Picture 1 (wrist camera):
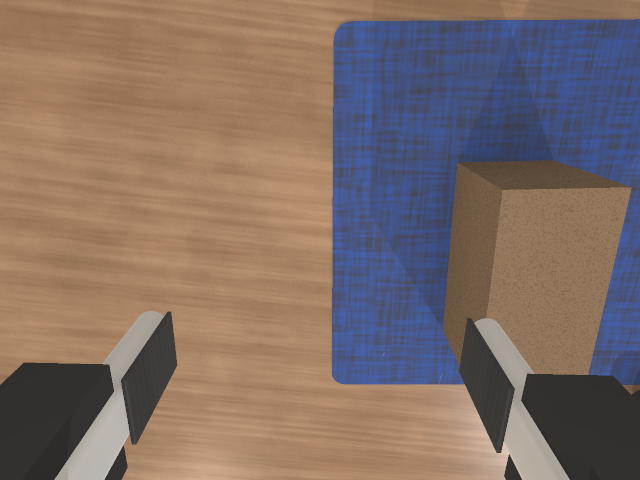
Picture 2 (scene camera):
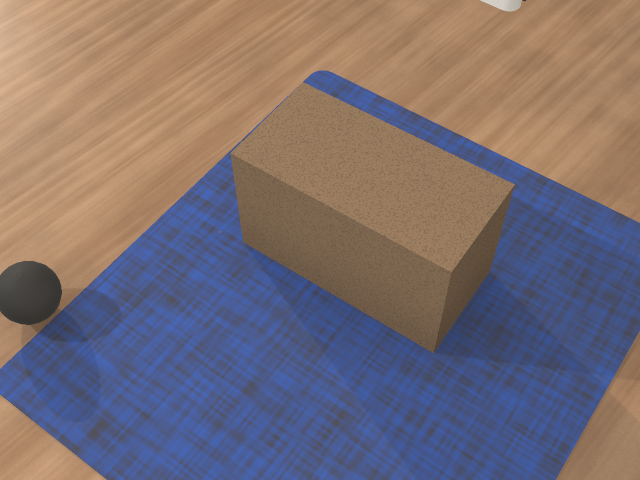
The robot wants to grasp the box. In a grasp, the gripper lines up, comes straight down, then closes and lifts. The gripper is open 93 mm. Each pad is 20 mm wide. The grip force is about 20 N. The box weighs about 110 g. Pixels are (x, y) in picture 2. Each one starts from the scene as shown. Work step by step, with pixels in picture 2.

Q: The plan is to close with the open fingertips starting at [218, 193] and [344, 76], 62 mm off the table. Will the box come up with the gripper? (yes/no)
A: Way in: clear.
The fingers overlap it by 5 mm from their tips.
Width at the pads: 55 mm
Once gripped, the pads press on it head-on.
Weight: about 110 g
Center of mass: [367, 215], 48 mm horizontally from the middle of where it's gripped
The pads can hold that.
Answer: yes

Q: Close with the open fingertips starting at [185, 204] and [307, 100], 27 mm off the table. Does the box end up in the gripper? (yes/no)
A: Way in: clear.
Between the pads: nothing. They close 8 mm to the side of it.
Answer: no

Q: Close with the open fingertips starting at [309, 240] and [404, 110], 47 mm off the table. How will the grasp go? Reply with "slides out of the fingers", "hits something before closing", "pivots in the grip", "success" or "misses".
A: Way in: clear.
The fingers overlap it by 21 mm from their tips.
Width at the pads: 56 mm
Once gripped, the pads press on it about 5° from head-on.
Weight: about 110 g
Center of mass: [367, 215], 11 mm horizontally from the middle of where it's gripped
The pads can hold that.
Answer: success

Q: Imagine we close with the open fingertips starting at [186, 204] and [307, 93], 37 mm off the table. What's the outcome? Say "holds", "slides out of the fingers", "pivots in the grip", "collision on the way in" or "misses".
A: Way in: clear.
Between the pads: nothing. They close 3 mm to the side of it.
Answer: misses

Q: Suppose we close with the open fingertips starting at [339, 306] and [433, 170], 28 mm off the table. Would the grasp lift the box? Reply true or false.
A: Way in: clear.
The fingers overlap it by 40 mm from their tips.
Width at the pads: 55 mm
Once gripped, the pads press on it head-on.
Weight: about 110 g
Center of mass: [367, 215], 12 mm horizontally from the middle of where it's gripped
The pads can hold that.
Answer: true

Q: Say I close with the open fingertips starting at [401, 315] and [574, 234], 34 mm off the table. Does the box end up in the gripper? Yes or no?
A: Way in: clear.
The fingers overlap it by 34 mm from their tips.
They only catch its edge, so the first finger pushes it aside.
Answer: No

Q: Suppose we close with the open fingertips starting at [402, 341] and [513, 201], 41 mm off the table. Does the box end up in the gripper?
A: Way in: clear.
The fingers overlap it by 27 mm from their tips.
Width at the pads: 55 mm
Once gripped, the pads press on it head-on.
Weight: about 110 g
Center of mass: [367, 215], 53 mm horizontally from the middle of where it's gripped
The pads can hold that.
Answer: Yes

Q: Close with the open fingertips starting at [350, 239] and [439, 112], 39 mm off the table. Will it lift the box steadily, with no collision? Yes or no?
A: Way in: a finger hits the box at [354, 221].
Answer: No
